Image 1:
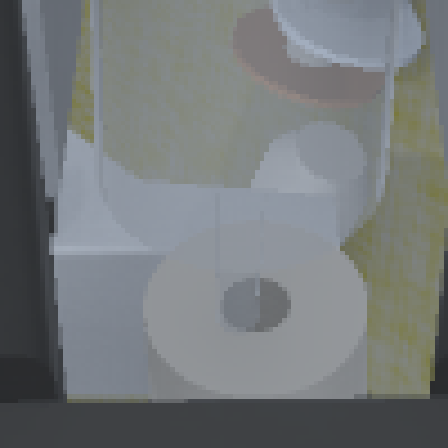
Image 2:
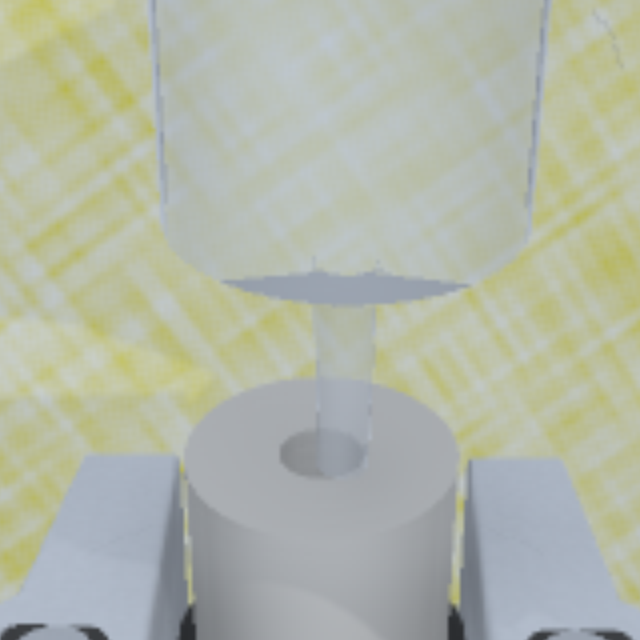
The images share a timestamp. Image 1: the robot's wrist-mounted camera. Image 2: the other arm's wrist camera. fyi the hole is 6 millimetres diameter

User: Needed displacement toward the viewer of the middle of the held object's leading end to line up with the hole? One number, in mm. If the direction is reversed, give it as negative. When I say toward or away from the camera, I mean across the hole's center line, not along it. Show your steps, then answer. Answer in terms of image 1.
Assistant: Image 1: leading end at (236, 317), hole at (255, 304)
Image 2: leading end at (343, 465), hole at (321, 453)
Let g be the gap along the axis, d the offset away from image 1's camera, and s the offset to the right in image 1
s ≈ -1.7 mm
In image 1 it looks -1.1 mm out along the axis: 0.65 g + 0.76 d + 0.01 s = -1.1
In image 2 it looks 1.5 mm across the axis (right is positive): -1.0 d + 0.06 s = 1.5
Solving: g = 0.2 mm, d = -1.6 mm
Answer: -1.6
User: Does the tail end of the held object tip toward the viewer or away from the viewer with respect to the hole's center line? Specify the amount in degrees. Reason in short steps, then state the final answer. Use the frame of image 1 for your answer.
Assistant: If it were straight, the held object would be seen about 40° from end-on
It's seen about 40° from end-on
Its tail end leans 40 - 40 = 0°
Answer: 0°
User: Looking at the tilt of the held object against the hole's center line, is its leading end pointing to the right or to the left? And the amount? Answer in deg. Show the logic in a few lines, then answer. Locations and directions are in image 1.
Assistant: Leading end at (236, 317)
30 mm back along its center line: (244, 53)
If it were straight, that would be at (226, 53)
The difference has a component of 17.2 px to the right
At about 13.16 px/mm, that's 17.2 / 13.16 = 1.3 mm
Its tail end leans asin(1.3 / 30) = 2° that way, so its leading end points to the left
Answer: 2° left
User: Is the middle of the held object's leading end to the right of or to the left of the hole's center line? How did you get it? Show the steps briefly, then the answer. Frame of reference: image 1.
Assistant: Leading end at (236, 317), hole at (255, 304)
Gap along the axis ≈ 0.2 mm
Pushed straight in, it lands at (237, 319)
Its miss has a component of 19.4 px to the left
Scale that way ≈ 11.68 px/mm
Offset = 19.4 / 11.68 = 1.7 mm
Answer: Left
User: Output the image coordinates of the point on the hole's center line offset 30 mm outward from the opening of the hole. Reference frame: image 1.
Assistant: (248, 41)
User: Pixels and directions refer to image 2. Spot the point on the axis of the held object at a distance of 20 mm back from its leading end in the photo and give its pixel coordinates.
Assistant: (346, 196)
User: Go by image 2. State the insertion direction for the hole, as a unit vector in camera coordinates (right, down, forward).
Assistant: [-0.01, 0.76, 0.65]
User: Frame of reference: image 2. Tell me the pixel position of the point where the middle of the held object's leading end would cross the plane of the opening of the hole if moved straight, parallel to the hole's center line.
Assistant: (343, 468)
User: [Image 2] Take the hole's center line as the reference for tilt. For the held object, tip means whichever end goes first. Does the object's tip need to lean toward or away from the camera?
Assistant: It needs to lean away from the camera.
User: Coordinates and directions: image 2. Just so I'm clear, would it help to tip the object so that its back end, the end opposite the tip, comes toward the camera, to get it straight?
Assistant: Yes
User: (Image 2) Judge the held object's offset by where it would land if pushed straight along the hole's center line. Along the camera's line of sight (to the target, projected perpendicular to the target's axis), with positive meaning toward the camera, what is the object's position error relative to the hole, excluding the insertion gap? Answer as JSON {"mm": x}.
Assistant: {"mm": 1.7}
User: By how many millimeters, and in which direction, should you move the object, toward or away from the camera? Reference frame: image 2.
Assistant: 1.7 mm away from the camera
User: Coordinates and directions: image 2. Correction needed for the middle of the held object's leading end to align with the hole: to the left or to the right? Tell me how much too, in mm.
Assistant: 1.5 mm left
